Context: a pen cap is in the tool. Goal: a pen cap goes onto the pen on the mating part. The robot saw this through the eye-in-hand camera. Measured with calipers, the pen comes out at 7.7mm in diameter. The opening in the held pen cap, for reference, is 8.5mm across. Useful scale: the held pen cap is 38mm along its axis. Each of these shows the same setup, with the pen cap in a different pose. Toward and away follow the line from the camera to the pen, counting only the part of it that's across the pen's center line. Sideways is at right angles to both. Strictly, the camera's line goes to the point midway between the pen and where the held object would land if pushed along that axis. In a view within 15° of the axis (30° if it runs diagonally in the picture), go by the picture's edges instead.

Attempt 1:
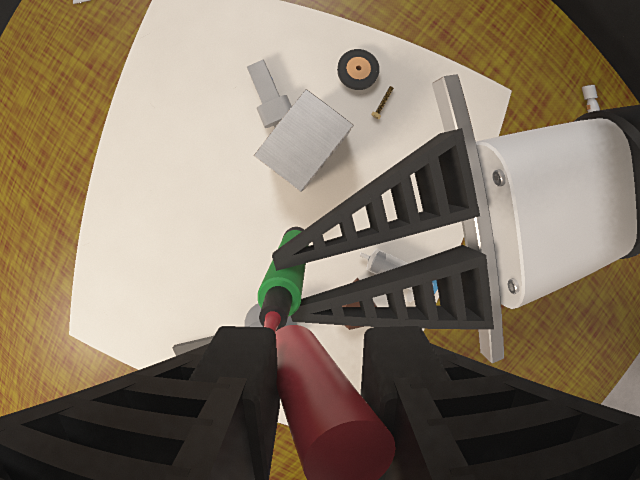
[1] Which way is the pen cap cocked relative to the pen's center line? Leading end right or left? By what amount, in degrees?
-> Left, 11.3 degrees
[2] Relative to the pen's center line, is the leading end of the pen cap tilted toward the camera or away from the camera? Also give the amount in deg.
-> Away, 12.4 degrees
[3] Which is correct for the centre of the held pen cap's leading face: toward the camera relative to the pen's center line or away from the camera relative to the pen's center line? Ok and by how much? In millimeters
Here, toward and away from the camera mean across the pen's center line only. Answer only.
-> Toward, 1.6 mm
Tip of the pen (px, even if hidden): [268, 334]
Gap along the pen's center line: 6.8 mm

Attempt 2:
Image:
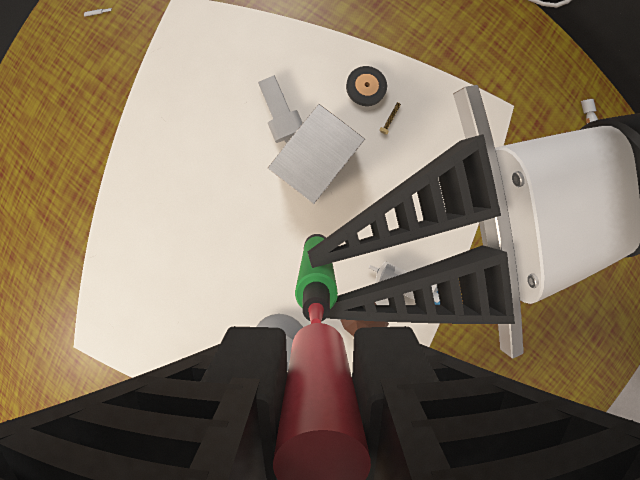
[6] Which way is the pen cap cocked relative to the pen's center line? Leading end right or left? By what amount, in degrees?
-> Left, 0.5 degrees
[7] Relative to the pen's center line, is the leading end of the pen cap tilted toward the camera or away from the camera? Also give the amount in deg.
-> Away, 4.8 degrees
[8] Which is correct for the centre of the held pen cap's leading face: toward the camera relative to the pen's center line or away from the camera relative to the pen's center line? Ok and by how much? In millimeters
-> Away, 1.2 mm
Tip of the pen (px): [315, 323]
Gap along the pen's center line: 10.0 mm

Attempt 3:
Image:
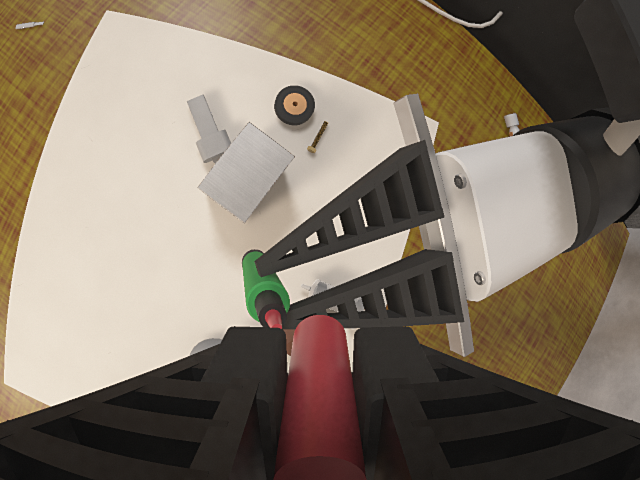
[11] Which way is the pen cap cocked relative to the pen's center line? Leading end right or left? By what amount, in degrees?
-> Right, 14.8 degrees
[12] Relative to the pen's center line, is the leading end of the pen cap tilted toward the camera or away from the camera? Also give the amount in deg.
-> Toward, 1.5 degrees
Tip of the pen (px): [276, 328]
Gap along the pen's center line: 7.5 mm

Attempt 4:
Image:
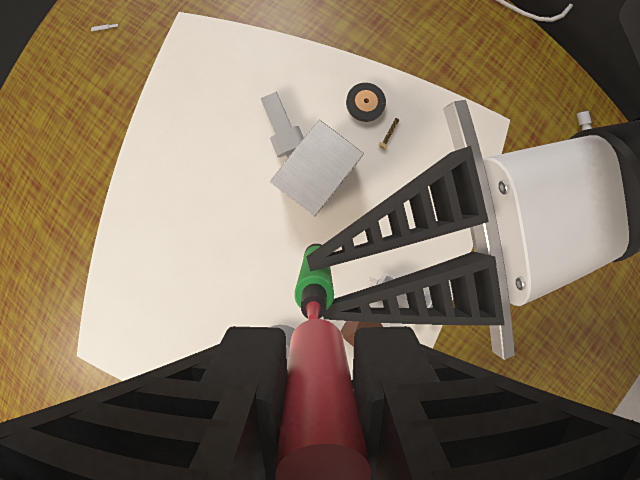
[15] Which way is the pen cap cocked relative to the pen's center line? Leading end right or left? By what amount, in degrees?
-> Left, 1.6 degrees
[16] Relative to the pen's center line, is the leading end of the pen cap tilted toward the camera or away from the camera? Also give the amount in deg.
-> Toward, 1.7 degrees
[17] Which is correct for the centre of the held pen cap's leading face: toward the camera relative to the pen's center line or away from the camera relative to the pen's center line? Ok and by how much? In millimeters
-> Toward, 0.7 mm
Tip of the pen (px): [312, 318]
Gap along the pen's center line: 16.9 mm

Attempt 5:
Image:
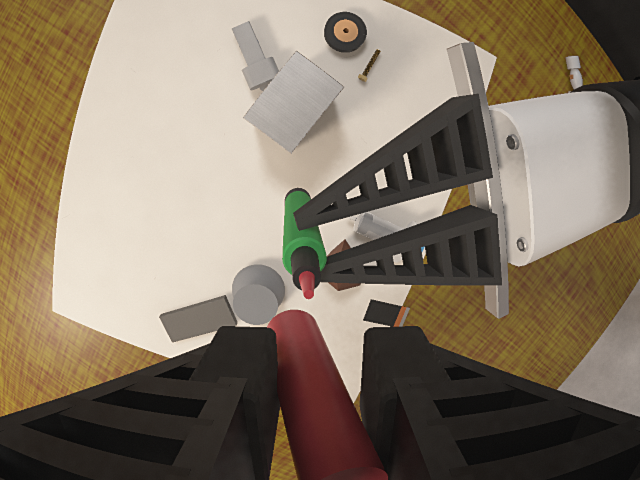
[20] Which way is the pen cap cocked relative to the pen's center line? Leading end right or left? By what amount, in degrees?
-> Left, 8.8 degrees
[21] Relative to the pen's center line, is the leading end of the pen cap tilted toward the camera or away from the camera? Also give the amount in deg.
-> Toward, 0.9 degrees
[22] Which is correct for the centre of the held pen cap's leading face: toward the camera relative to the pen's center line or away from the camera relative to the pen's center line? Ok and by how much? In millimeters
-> Away, 3.3 mm
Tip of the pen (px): [308, 294]
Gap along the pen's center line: 9.5 mm

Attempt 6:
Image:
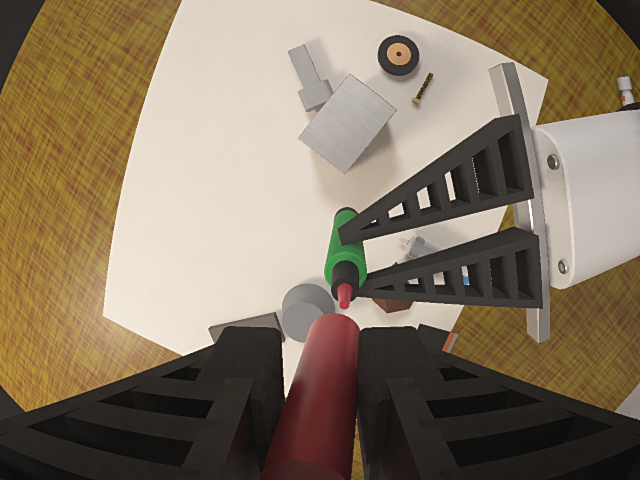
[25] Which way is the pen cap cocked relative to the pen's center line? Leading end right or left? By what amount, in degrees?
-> Right, 3.0 degrees
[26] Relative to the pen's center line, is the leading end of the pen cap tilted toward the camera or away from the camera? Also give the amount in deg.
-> Away, 0.1 degrees
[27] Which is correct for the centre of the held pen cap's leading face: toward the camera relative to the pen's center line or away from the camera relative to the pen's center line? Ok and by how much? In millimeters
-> Away, 1.9 mm
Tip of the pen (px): [344, 305]
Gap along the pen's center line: 11.0 mm

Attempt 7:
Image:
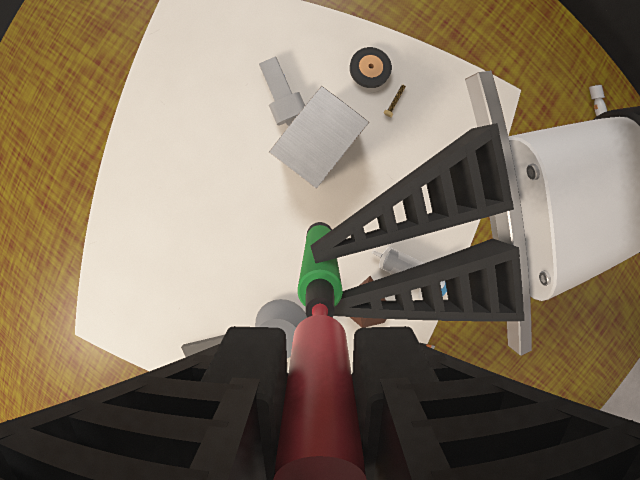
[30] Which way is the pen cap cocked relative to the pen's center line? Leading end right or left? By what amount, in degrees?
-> 0.0 degrees
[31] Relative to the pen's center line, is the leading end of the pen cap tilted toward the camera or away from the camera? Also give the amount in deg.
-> 0.0 degrees
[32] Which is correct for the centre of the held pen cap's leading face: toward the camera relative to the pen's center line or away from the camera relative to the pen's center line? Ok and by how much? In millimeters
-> 0.0 mm
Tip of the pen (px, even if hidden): [319, 327]
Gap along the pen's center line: 5.0 mm

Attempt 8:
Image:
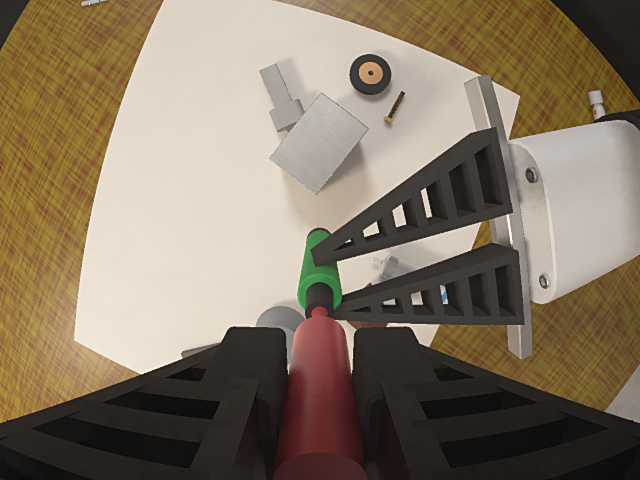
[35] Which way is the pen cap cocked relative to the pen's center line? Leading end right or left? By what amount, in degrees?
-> Right, 0.1 degrees
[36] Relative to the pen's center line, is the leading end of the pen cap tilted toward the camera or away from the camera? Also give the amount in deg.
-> Toward, 0.1 degrees
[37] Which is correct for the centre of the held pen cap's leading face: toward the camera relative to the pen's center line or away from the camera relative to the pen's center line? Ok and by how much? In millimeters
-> 0.0 mm
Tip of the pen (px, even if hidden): [319, 329]
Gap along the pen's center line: 4.7 mm
